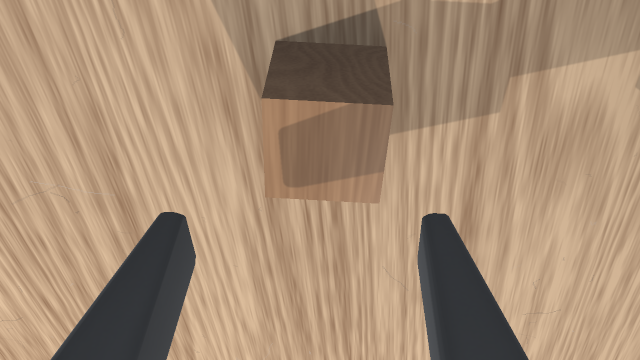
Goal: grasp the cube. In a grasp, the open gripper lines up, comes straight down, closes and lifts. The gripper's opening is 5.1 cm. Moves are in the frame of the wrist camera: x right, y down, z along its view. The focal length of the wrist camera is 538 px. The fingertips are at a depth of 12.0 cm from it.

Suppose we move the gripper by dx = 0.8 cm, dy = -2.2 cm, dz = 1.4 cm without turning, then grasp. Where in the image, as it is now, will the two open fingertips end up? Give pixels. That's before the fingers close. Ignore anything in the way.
(236, 144) and (441, 144)

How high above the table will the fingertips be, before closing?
2.5 cm

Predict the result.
It's held firmly, and lifts cleanly.
